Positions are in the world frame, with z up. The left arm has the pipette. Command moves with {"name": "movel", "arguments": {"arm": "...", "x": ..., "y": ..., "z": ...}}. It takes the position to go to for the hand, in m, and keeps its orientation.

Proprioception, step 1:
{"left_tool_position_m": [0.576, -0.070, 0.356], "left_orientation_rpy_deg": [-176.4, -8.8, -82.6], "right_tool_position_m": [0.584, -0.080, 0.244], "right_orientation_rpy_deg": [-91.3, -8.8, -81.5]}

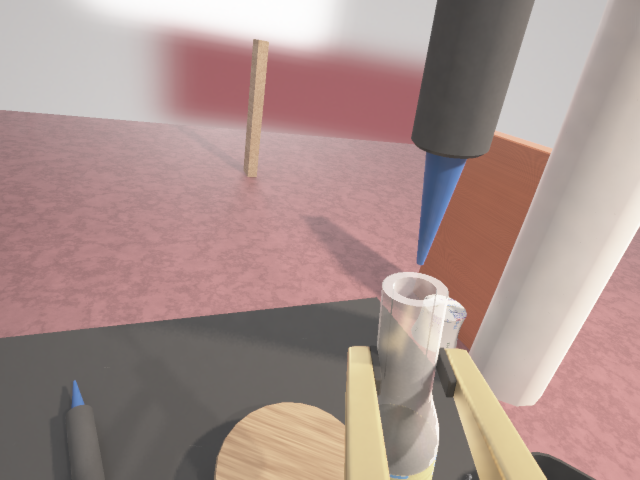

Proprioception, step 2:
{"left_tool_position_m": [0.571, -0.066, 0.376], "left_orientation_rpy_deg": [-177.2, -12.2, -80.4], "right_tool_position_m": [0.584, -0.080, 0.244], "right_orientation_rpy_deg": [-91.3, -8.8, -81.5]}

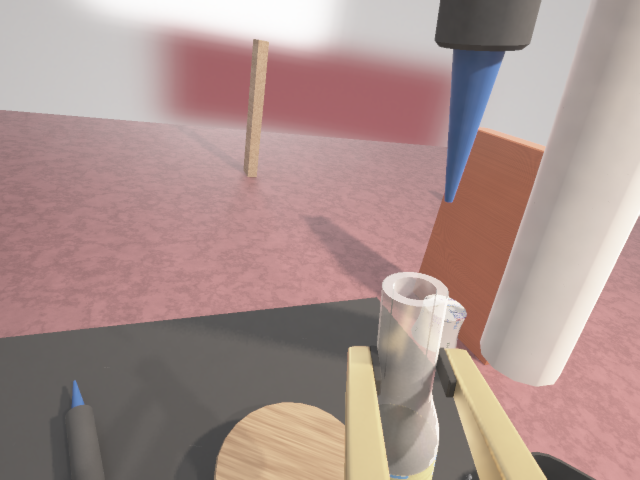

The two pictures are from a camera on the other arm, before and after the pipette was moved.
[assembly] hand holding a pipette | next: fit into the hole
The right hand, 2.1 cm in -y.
{"name": "movel", "arguments": {"arm": "right", "x": 0.584, "y": -0.101, "z": 0.244}}

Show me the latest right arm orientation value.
[-91.3, -8.8, -81.5]

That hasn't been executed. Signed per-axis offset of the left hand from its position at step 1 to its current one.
[-0.005, 0.004, 0.020]
